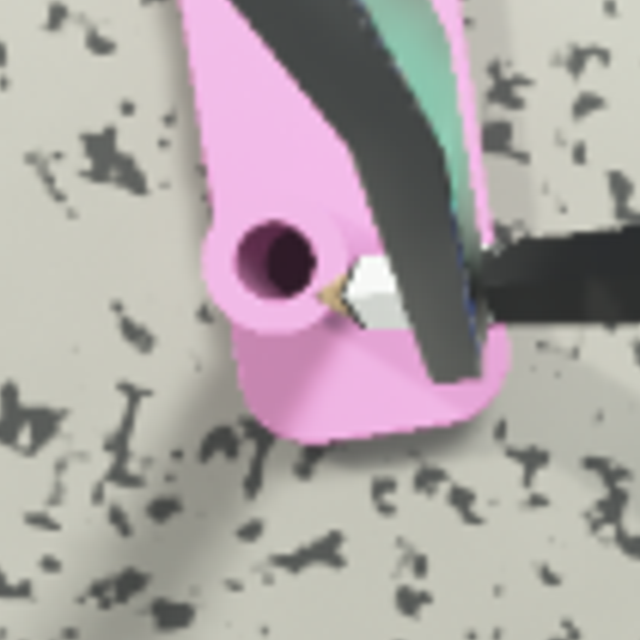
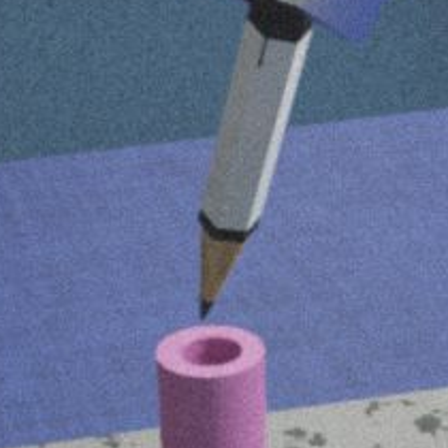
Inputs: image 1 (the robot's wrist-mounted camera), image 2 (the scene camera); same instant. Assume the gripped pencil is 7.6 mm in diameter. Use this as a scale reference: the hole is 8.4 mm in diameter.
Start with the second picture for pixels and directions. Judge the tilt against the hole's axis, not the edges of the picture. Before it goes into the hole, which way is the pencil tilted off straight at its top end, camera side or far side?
Camera side

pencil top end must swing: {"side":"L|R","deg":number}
{"side":"L","deg":12}

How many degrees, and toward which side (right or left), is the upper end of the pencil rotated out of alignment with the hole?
12° to the right

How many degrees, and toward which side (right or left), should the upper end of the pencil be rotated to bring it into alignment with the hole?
12° to the left

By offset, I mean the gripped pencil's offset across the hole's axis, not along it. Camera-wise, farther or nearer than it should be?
Nearer

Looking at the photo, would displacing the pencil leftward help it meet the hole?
No

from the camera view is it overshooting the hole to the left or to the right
to the left

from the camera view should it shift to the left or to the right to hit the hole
to the right
